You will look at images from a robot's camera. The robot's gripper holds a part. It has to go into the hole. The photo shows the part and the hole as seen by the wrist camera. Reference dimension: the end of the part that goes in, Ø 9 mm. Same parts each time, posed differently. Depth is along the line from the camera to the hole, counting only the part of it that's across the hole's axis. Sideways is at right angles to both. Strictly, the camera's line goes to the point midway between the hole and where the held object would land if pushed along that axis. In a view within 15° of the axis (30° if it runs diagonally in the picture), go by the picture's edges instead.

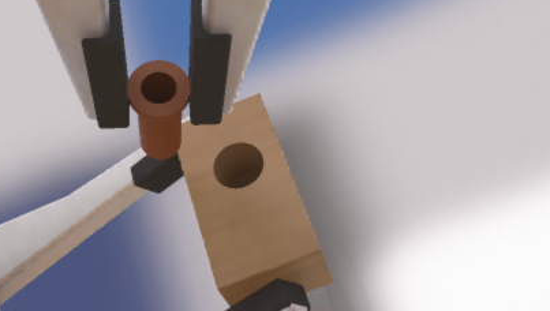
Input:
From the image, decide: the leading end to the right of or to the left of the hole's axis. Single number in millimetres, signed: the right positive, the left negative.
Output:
-12.2

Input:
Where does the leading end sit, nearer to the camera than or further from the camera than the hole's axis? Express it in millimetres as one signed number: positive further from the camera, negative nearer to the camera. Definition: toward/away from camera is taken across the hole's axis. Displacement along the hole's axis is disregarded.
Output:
8.4

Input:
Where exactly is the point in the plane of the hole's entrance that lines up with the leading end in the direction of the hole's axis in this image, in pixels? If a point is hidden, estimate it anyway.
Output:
[176, 164]

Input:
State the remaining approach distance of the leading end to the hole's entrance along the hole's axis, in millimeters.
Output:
11.2 mm

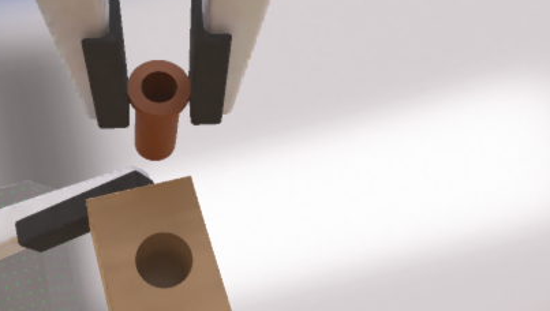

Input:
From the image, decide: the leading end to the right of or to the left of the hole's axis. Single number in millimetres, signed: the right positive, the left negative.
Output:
-4.3

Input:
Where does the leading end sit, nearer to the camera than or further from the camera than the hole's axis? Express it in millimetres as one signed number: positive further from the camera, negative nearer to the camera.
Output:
25.9

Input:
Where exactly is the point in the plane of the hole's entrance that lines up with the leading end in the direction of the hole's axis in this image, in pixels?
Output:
[155, 142]

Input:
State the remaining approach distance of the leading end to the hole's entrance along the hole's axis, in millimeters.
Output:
0.1 mm

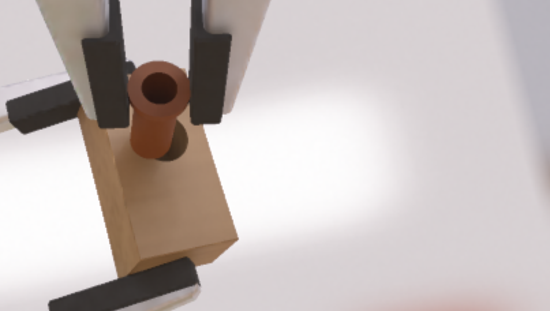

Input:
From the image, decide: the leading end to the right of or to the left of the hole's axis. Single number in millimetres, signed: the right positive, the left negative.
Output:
-3.2

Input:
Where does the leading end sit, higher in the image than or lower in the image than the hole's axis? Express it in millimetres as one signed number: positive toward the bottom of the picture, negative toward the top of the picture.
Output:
1.7

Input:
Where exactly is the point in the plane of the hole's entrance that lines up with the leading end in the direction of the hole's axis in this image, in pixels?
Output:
[149, 142]

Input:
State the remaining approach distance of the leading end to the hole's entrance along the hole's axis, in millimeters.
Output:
1.3 mm

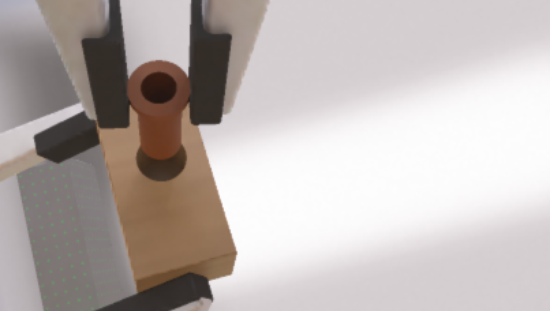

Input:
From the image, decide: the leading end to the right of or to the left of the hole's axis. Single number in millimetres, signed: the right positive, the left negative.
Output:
0.0

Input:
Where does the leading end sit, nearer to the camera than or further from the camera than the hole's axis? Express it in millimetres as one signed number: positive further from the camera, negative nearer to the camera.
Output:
0.0

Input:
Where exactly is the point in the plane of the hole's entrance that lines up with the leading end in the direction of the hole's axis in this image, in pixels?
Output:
[161, 157]

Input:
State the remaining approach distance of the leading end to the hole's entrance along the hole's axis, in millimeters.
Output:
9.5 mm
